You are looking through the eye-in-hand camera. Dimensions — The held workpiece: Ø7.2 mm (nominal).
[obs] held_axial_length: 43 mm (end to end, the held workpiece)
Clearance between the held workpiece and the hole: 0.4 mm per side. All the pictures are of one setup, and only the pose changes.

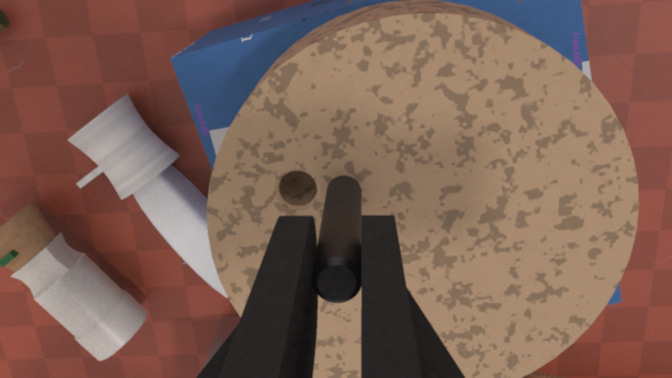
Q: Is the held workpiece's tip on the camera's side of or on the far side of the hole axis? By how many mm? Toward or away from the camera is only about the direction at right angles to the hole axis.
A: 1.6 mm to the camera's side

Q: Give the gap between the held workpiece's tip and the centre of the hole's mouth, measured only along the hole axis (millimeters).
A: 0.4

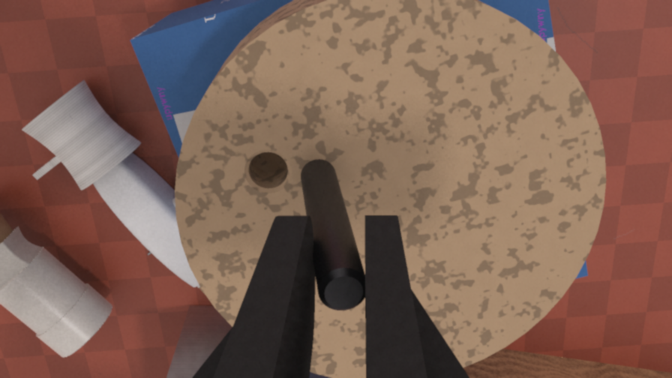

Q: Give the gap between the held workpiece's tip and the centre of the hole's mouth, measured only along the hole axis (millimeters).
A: 0.4
